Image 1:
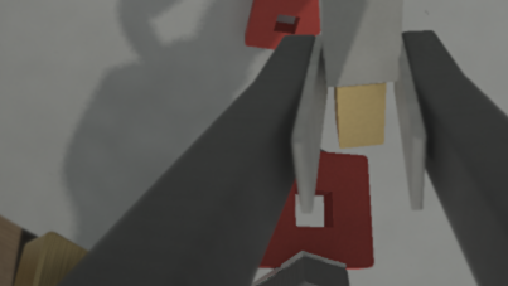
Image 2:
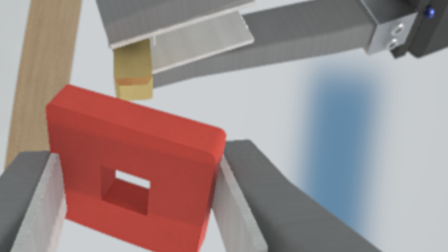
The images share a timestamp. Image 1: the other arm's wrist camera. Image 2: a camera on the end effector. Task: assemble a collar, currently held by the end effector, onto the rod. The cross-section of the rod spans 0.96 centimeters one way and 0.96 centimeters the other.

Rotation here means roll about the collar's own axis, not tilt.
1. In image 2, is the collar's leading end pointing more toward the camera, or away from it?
Away

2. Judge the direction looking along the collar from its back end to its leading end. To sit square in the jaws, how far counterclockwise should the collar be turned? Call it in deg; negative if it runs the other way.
5
